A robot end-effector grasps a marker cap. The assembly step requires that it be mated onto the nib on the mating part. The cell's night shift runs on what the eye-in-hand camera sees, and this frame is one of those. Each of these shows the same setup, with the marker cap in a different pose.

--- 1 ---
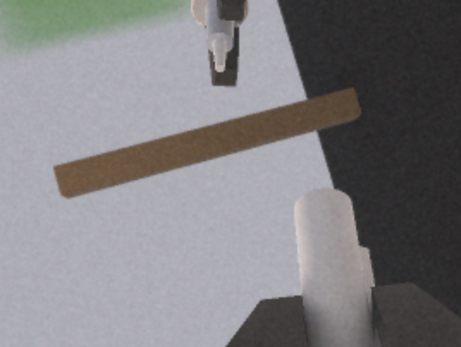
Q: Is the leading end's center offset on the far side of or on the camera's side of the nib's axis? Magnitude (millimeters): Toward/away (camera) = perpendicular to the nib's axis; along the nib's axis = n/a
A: 5.1 mm to the camera's side
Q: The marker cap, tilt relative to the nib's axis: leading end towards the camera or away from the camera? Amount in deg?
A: 0 degrees
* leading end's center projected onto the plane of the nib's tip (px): [302, 47]

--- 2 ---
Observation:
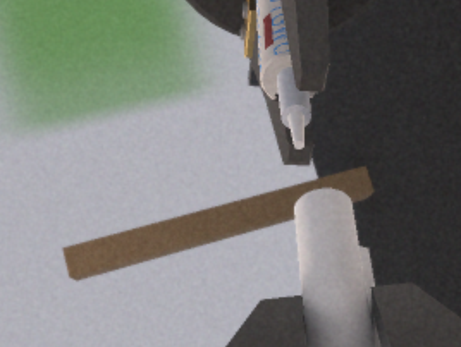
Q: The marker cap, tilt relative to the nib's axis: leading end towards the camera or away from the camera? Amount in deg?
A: 6 degrees towards
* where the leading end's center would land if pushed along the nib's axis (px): [314, 143]

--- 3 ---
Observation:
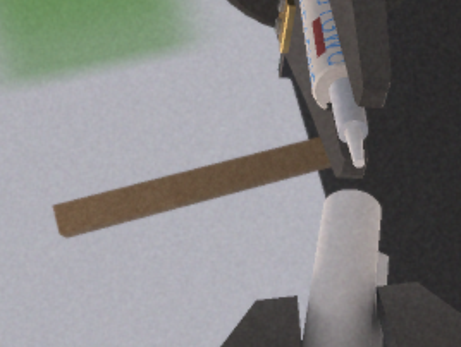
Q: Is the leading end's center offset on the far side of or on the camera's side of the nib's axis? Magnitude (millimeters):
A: 0.9 mm to the camera's side
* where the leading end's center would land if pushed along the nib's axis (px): [344, 163]

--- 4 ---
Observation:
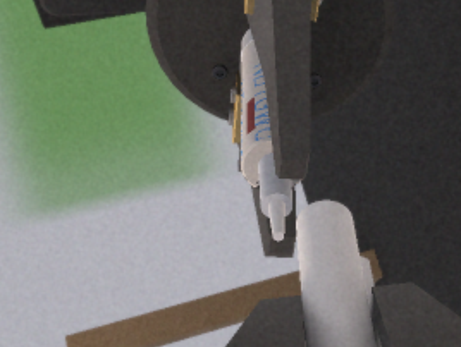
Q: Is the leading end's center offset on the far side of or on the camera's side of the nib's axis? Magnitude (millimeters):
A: 2.8 mm to the camera's side
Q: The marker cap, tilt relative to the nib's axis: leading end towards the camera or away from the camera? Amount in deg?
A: 0 degrees
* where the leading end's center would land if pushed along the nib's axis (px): [324, 220]

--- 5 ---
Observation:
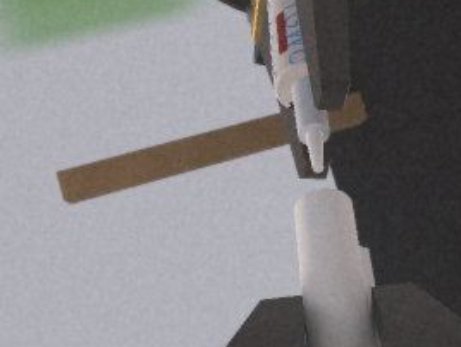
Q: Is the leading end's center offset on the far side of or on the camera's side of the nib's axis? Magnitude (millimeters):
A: 0.0 mm
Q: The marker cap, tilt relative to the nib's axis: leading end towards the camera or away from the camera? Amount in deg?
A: 0 degrees
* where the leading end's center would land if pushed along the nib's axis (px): [318, 168]

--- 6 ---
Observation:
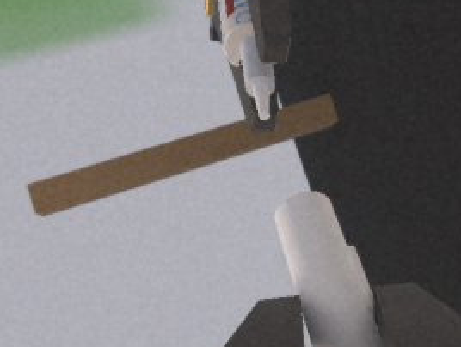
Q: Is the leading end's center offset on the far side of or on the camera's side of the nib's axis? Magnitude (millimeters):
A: 0.1 mm to the camera's side
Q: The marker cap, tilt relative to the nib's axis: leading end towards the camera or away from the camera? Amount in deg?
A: 0 degrees
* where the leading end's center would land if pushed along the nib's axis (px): [286, 113]
